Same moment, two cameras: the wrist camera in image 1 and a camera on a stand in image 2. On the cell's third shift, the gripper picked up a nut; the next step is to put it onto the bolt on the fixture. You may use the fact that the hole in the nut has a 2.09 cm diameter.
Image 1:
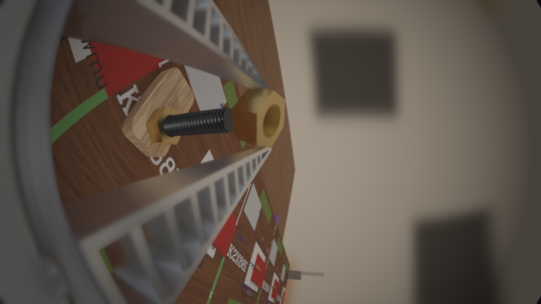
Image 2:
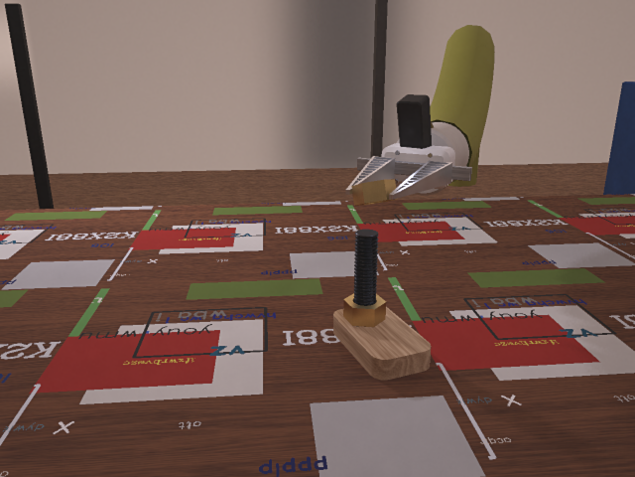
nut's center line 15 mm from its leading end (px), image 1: (269, 120)
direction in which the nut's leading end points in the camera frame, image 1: [-0.86, -0.29, 0.42]
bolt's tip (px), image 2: (366, 232)

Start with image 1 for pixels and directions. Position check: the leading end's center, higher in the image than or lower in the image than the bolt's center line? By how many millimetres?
higher, 2 mm
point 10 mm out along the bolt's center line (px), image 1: (242, 119)

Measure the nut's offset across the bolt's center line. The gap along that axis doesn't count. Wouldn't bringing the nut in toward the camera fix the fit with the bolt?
No
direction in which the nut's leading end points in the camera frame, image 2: [0.15, 0.99, 0.01]
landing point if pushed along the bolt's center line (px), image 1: (219, 117)
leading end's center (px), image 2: (376, 202)
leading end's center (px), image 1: (248, 115)
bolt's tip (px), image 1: (230, 120)
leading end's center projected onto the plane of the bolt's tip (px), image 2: (375, 227)

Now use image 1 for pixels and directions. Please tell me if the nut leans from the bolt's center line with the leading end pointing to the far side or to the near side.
far side
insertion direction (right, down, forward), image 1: [-0.96, 0.01, 0.27]

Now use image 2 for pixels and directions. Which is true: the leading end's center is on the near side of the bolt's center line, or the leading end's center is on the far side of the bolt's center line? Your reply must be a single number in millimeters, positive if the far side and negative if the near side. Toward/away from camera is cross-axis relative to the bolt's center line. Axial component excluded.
15

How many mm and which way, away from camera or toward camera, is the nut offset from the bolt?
15 mm away from the camera.
